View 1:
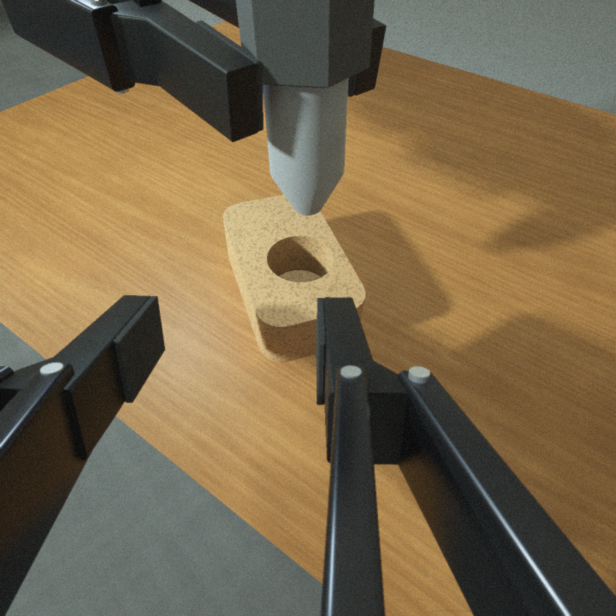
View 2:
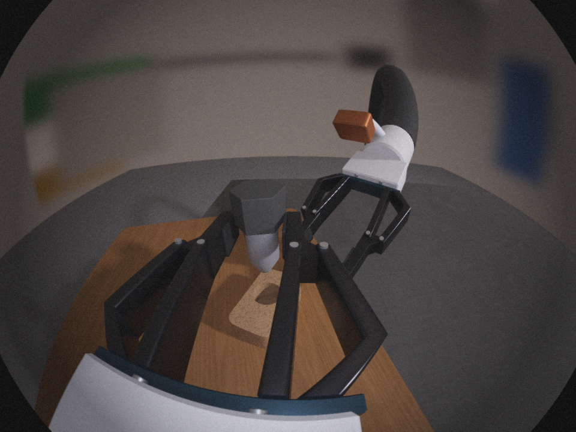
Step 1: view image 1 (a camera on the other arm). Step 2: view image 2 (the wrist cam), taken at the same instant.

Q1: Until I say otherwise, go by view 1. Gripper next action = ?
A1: Swing the held peg's rear end 3° to the right and 3° nearer to the camera, pivoting on its tip. Move the held peg 2 mm to the left and 3 mm further from the camera. Then slide it straight in.
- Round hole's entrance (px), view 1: [300, 258]
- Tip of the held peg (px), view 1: [308, 207]
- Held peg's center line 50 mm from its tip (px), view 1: [304, 65]
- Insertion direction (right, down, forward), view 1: [-0.03, 0.64, 0.77]
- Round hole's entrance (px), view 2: [267, 293]
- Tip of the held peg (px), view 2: [265, 268]
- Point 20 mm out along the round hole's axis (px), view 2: [265, 279]
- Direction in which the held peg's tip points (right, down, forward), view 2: [0.00, 0.85, 0.53]
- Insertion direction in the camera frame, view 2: [0.00, 0.89, 0.46]
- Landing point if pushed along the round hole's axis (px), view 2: [267, 290]
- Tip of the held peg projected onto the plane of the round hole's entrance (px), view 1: [305, 262]

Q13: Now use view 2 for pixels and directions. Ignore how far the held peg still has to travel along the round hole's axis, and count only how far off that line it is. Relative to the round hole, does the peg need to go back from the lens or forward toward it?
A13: Forward toward the lens, 4 mm.

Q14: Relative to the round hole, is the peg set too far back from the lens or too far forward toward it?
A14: Too far back from the lens, 4 mm.
